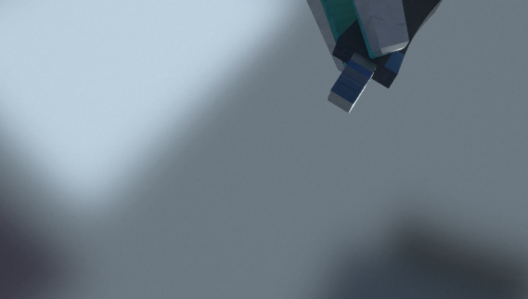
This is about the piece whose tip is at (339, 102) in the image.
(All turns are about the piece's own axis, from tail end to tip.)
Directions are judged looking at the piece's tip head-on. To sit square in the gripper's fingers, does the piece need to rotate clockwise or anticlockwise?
clockwise

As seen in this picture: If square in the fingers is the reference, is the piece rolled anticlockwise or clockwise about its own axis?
anticlockwise
